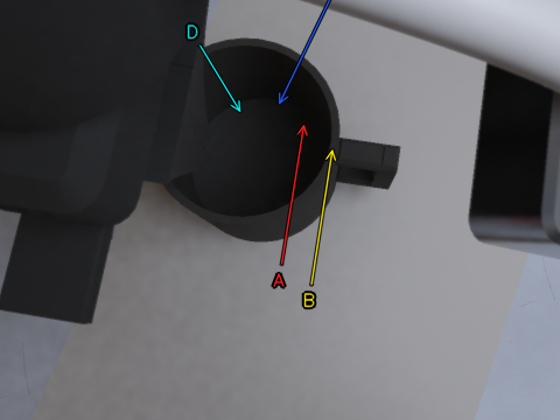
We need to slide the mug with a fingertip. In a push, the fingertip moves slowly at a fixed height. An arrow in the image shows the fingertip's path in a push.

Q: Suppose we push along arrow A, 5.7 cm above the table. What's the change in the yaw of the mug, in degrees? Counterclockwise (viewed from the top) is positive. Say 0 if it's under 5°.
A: 39
